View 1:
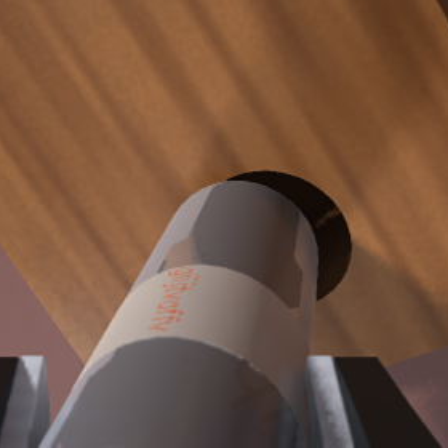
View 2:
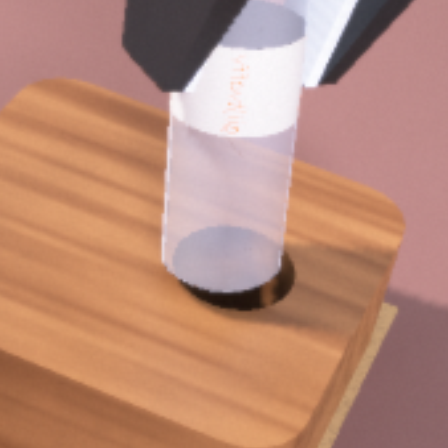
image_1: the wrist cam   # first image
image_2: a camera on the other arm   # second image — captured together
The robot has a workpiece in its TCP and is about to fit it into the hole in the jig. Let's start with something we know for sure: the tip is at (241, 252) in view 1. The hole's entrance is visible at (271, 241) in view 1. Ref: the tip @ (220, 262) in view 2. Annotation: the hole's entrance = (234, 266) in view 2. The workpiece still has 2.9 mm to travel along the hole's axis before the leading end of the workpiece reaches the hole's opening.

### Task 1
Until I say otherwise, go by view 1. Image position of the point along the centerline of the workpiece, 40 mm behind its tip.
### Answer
(190, 418)
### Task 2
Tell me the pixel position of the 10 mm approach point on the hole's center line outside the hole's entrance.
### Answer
(260, 283)
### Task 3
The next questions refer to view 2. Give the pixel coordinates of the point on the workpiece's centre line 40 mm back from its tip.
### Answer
(239, 52)
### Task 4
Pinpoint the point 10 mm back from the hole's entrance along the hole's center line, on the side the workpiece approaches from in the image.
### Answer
(242, 225)
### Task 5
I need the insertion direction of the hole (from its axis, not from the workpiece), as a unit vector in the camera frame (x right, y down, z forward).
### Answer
[-0.14, 0.71, 0.69]
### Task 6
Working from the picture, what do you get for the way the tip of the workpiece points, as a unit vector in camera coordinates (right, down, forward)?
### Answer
[-0.07, 0.83, 0.55]
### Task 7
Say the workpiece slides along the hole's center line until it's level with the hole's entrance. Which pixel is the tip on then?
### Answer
(218, 274)
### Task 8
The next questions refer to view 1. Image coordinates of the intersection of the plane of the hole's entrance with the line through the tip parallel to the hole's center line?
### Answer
(244, 240)
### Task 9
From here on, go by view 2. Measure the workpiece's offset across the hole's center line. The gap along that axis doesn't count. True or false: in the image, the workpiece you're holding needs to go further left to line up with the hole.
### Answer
False
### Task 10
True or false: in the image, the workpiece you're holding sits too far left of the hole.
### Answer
True
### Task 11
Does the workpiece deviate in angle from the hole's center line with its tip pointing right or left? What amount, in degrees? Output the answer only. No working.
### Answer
right, 5°
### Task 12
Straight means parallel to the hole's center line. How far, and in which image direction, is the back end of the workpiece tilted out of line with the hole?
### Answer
5° to the left
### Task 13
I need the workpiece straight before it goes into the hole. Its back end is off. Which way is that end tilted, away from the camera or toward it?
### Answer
Away from the camera.
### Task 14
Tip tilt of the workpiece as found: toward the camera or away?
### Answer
As found, the tip is tilted 10° toward the camera.
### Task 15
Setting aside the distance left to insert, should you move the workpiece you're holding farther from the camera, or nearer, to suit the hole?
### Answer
Farther
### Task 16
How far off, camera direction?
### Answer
3 mm too close to the camera.
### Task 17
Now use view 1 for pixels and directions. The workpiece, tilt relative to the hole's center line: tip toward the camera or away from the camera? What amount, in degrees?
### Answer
away, 11°
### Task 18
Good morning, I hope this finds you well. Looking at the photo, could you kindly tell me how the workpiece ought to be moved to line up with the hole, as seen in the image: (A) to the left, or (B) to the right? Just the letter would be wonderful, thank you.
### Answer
B
